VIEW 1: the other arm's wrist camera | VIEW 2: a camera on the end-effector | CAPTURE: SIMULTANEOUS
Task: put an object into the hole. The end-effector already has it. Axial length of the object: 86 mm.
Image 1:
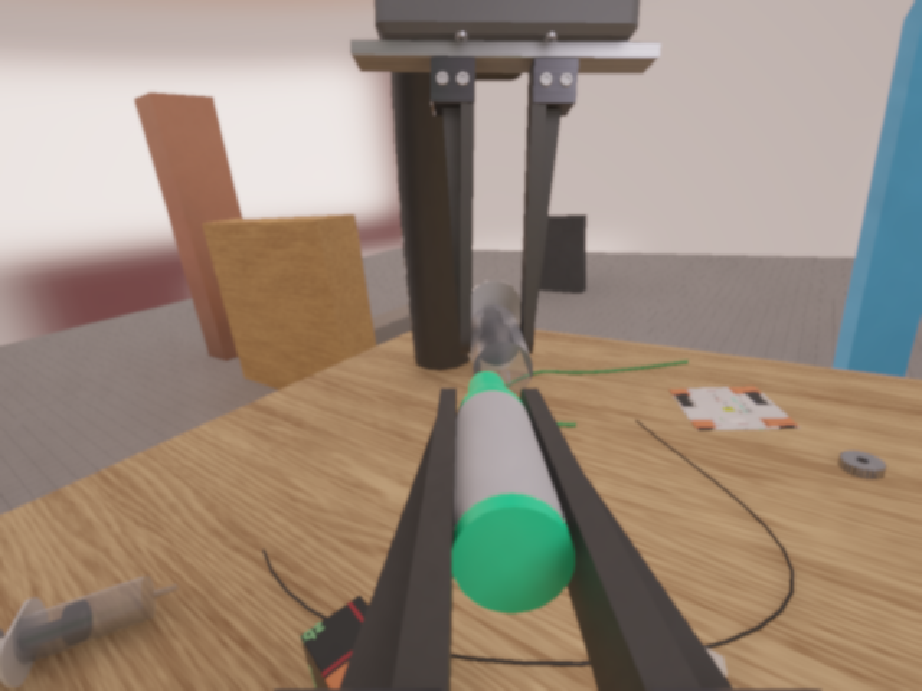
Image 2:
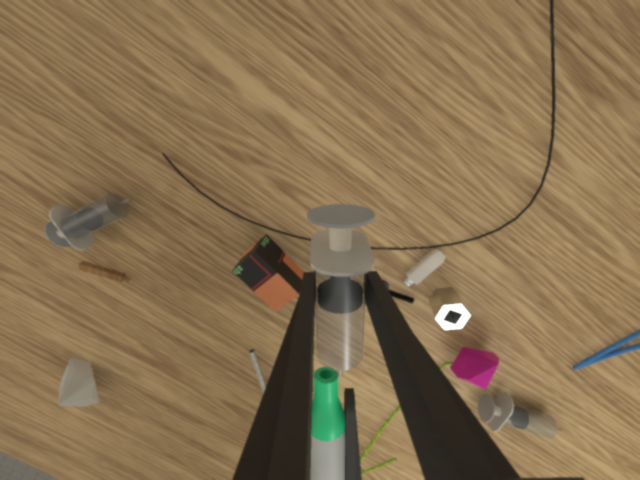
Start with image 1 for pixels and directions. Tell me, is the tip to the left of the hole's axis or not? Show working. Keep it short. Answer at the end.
Tip at (506, 385), hole at (486, 388)
Gap along the axis ≈ 0.3 mm
Pushed straight in, it lands at (506, 385)
Its miss has a component of 20.2 px right
Scale that way ≈ 2.87 px/mm
Offset = 20.2 / 2.87 = 7.0 mm
Answer: No
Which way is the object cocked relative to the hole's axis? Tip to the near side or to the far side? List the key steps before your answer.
Tip at (506, 385)
50 mm back along its center line: (496, 339)
If it were straight, that would be at (496, 350)
The difference has a component of 10.9 px to the near side
At about 2.14 px/mm, that's 10.9 / 2.14 = 5.1 mm
Its rear end leans asin(5.1 / 50) = 6° that way, so its tip points to the far side
Answer: Far side
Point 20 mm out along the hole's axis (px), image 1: (483, 372)
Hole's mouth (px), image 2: (325, 374)
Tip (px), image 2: (339, 375)
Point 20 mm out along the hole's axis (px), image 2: (325, 340)
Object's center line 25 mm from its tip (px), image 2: (339, 334)
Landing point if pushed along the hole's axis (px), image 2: (339, 375)
